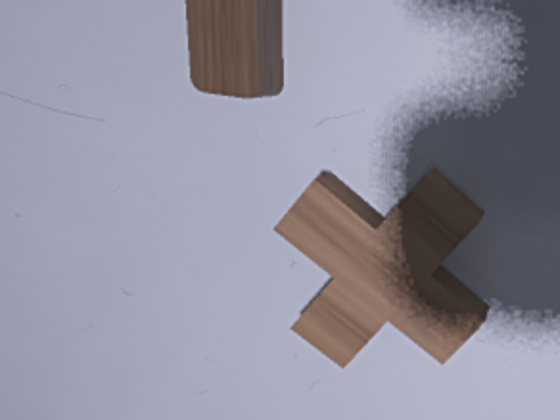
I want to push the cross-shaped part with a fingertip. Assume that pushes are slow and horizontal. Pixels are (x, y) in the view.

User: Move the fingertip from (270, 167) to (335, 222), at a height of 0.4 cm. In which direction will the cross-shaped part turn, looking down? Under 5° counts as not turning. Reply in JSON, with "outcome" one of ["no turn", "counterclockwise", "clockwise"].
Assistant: {"outcome": "no turn"}
